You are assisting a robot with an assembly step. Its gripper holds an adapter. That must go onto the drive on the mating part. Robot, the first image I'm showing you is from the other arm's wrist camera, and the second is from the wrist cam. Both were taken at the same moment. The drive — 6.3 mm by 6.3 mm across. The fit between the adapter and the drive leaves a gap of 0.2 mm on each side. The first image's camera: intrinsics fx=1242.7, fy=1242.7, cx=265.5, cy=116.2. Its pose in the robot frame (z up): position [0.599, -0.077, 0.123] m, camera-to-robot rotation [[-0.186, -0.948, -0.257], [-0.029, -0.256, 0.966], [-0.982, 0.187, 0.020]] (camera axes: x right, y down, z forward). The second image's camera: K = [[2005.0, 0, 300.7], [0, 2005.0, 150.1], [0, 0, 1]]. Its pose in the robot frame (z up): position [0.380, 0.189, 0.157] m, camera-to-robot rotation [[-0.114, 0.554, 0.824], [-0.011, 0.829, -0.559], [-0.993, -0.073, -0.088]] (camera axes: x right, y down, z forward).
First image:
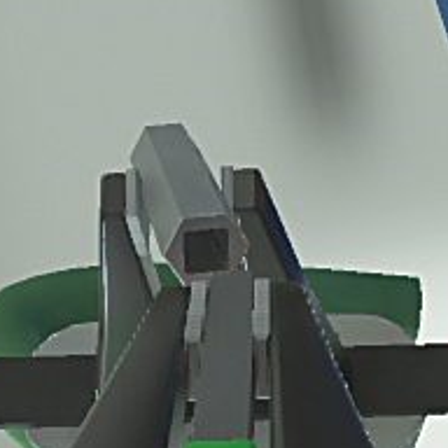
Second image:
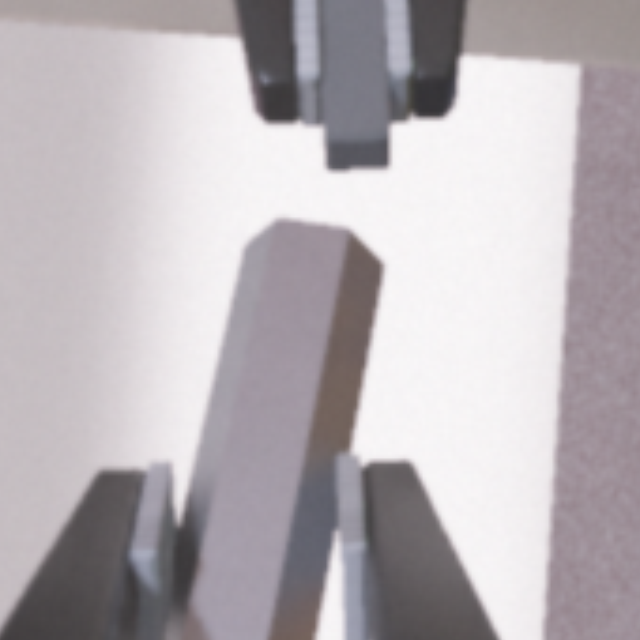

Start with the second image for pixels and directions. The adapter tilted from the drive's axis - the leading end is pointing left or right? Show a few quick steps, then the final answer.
Leading end at [315, 251]
30 mm back along its center line: [250, 562]
If it were straight, that would be at [324, 565]
The difference has a component of 74.2 px left
At about 12.16 px/mm, that's 74.2 / 12.16 = 6.1 mm
Its back end leans asin(6.1 / 30) = 12° that way, so its leading end points right
Answer: right
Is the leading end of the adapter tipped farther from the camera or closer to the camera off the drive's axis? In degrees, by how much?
closer, 1°
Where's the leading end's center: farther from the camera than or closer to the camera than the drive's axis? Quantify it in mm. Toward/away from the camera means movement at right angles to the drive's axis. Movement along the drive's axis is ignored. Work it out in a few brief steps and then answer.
The second image: leading end at [315, 251], drive at [357, 156]
The first image: leading end at [206, 251], drive at [233, 290]
Let g be the gap along the axis, d the offset away from the second image's camera, and s the offset to the right in the second image
s ≈ -4.2 mm
In the second image it looks 8.4 mm out along the axis: 0.83 g + 0.55 d + 0.01 s = 8.4
In the first image it looks 5.4 mm out along the axis: 0.39 g + 0.91 d + 0.1 s = 5.4
Solving: g = 8.3 mm, d = 2.8 mm
Answer: farther, 2.8 mm
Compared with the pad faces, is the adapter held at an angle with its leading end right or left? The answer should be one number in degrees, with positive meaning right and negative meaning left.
12
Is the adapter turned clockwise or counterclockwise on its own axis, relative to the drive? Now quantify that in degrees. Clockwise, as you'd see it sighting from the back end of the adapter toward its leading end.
0°
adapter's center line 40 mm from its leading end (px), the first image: [171, 169]
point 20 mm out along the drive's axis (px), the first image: [237, 239]
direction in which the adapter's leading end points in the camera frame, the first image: [0.20, 0.26, -0.95]
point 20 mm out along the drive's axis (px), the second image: [366, 350]
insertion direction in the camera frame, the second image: [-0.02, -0.83, 0.56]
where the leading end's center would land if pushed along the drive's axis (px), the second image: [313, 175]
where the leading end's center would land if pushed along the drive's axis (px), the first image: [203, 272]
